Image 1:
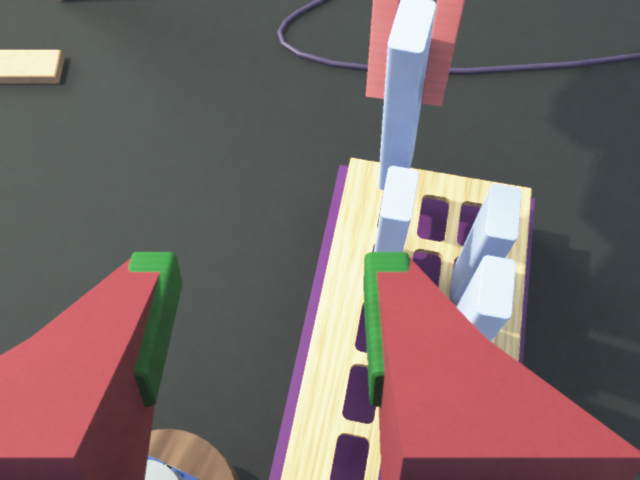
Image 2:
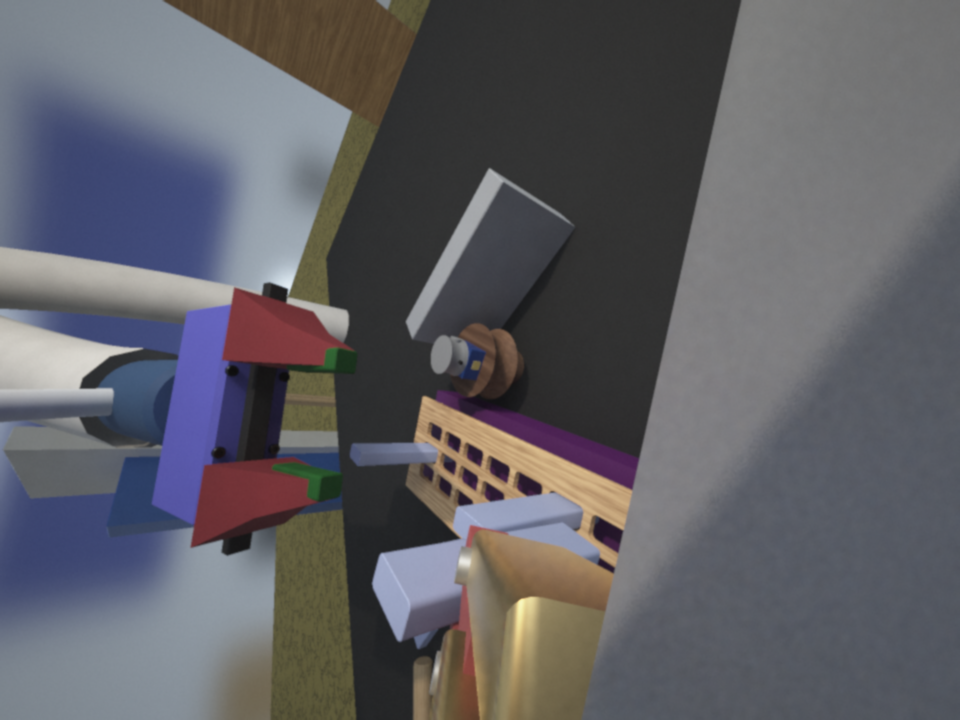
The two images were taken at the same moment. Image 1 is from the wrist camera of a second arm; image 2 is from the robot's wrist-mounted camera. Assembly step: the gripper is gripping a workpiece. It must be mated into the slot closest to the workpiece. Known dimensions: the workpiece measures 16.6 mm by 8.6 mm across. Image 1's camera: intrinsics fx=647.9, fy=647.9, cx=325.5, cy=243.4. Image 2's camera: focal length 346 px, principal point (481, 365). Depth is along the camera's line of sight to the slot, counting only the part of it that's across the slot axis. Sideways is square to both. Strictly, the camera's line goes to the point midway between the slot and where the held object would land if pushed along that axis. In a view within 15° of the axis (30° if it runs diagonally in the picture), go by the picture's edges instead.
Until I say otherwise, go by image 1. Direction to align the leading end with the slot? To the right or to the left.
Right
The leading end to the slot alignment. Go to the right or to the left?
Right
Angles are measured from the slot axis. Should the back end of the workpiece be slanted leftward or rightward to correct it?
It should be slanted rightward.
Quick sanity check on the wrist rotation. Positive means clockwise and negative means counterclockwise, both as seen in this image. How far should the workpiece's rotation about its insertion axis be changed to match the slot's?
-4°
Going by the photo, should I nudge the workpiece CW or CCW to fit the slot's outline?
Nudge it 4° CCW.
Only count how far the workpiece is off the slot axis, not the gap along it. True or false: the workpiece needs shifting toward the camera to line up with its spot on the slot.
True
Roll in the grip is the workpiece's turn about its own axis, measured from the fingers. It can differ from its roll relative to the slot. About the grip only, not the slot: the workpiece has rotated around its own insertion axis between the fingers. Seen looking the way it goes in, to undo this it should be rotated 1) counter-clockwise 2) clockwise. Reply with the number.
1
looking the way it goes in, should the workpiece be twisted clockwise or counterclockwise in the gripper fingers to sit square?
counterclockwise
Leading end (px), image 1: (395, 170)
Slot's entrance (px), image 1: (394, 210)
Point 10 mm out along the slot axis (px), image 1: (397, 197)
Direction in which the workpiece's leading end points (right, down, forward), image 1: [0.04, 0.43, 0.90]
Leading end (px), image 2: (576, 547)
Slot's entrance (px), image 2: (610, 538)
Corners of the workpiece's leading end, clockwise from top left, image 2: (560, 520), (601, 551), (593, 576), (554, 543)
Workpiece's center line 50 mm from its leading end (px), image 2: (451, 578)
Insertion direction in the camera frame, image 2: [0.77, 0.13, 0.62]
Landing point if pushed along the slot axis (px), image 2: (615, 534)
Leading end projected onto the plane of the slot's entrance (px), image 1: (389, 206)
